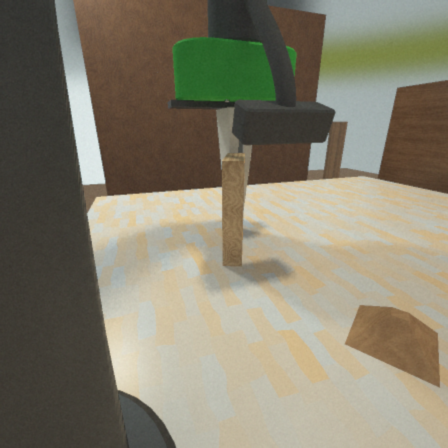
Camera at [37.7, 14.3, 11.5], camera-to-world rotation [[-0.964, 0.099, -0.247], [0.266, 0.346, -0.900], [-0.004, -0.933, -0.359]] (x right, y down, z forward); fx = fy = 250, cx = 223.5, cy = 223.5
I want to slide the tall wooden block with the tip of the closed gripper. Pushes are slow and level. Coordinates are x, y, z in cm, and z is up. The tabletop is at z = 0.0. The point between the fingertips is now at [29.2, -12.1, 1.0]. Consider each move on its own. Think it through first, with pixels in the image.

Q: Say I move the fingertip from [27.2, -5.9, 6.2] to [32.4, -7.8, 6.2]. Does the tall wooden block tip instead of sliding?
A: Center of mass: [234, 206]
Path: [276, 189] to [215, 188]
The push is 6.2 cm up, and the edge of the base is 0.9 cm past the center of mass.
Tipping takes table friction over about 0.1, and most tables have more.
Answer: Yes.

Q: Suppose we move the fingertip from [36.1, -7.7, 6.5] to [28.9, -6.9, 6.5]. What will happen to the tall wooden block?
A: Center of mass: [234, 206]
Path: [174, 187] to [254, 184]
The push is 6.5 cm up, and the edge of the base is 0.9 cm past the center of mass.
Tipping takes table friction over about 0.1, and most tables have more.
Answer: It starts to tip over.

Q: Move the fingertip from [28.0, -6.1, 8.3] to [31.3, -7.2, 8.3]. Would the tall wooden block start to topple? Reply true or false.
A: Center of mass: [234, 206]
Path: [269, 166] to [229, 166]
The push is 8.3 cm up, and the edge of the base is 0.9 cm past the center of mass.
Tipping takes table friction over about 0.1, and most tables have more.
Answer: true
